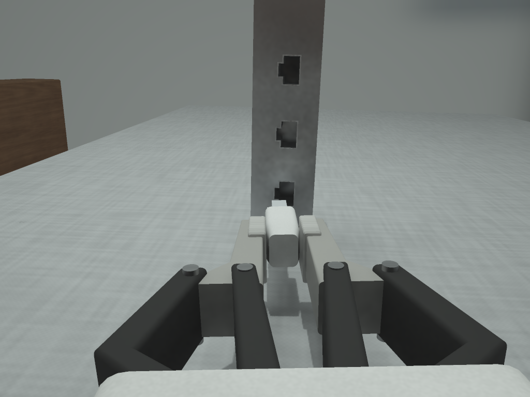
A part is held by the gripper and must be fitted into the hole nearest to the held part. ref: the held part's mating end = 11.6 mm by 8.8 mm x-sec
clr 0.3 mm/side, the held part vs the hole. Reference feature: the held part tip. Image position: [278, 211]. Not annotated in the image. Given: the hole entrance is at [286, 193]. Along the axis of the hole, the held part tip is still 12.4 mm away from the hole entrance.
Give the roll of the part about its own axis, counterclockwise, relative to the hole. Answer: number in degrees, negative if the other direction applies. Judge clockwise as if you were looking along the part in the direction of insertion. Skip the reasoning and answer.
2
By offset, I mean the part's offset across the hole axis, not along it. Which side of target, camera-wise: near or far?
Far.
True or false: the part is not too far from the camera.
False
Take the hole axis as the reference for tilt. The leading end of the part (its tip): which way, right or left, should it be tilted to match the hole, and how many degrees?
Right, 5°
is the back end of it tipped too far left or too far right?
right
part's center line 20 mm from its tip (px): [280, 227]
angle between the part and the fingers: 0°
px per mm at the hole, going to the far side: 2.0
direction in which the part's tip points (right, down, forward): [-0.01, -0.29, 0.96]
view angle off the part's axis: 19°
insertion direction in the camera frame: [0.09, -0.29, 0.95]
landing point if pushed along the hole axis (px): [280, 203]
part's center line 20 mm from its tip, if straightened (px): [276, 226]
